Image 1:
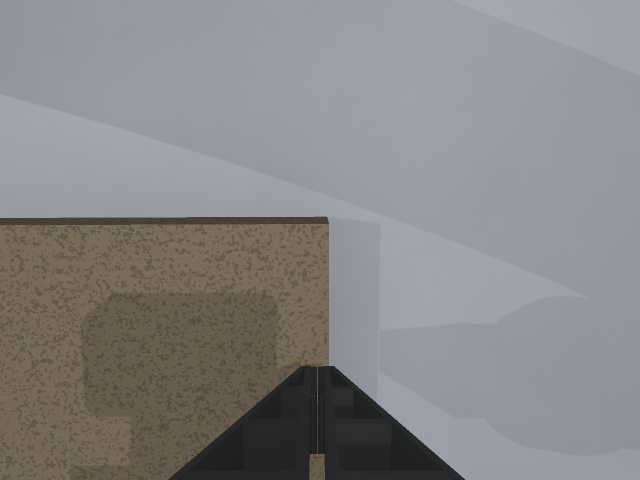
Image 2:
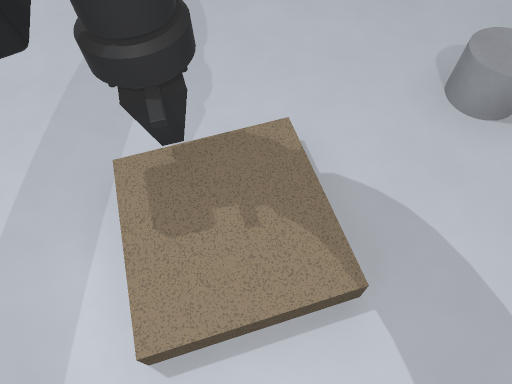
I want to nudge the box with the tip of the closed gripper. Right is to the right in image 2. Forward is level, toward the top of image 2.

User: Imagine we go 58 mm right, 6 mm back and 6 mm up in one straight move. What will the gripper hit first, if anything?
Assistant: Nothing
